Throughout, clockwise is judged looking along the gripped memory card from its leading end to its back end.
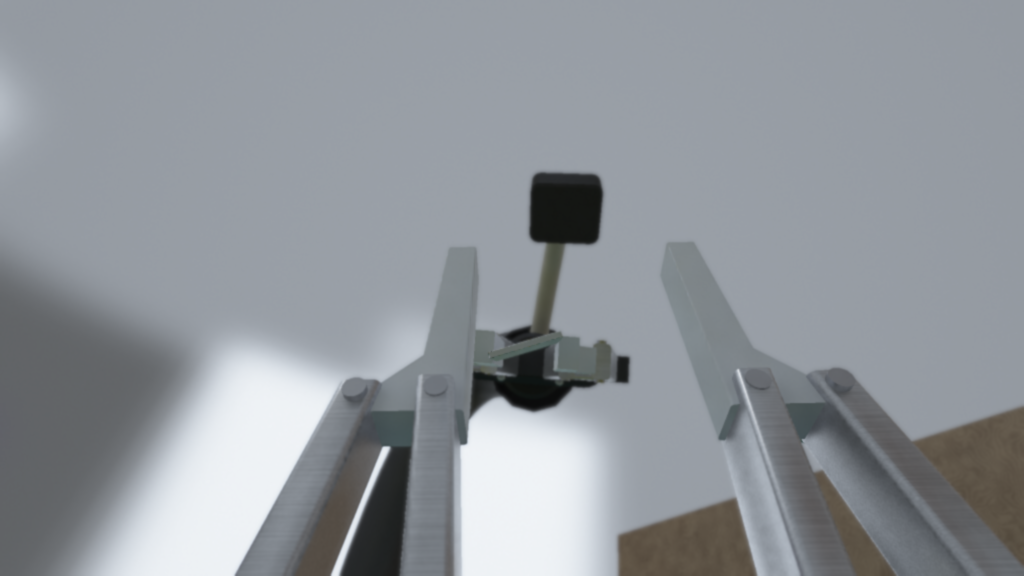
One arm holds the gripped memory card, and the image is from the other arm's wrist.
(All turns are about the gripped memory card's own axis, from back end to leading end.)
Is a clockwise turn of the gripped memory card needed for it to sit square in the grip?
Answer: Yes
